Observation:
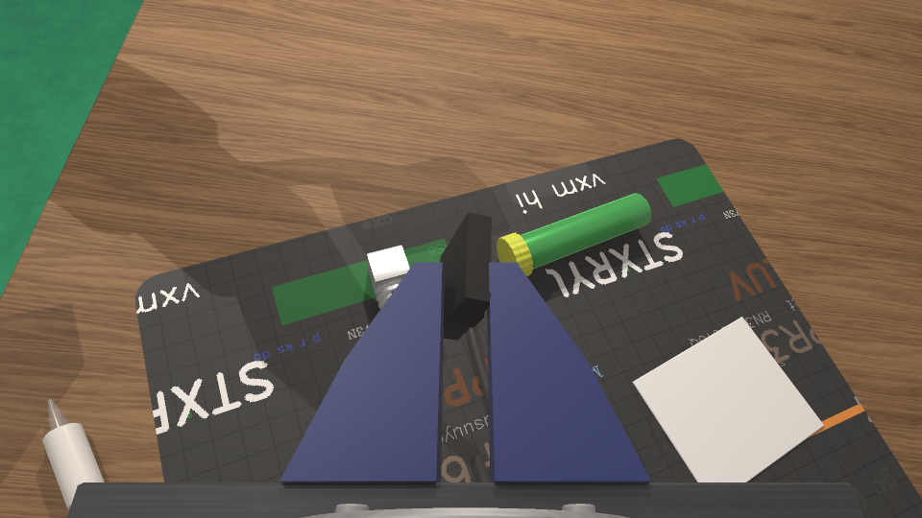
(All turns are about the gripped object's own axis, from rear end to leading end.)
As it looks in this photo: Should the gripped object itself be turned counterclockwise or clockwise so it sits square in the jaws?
Counterclockwise

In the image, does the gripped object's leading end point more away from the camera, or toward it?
Away
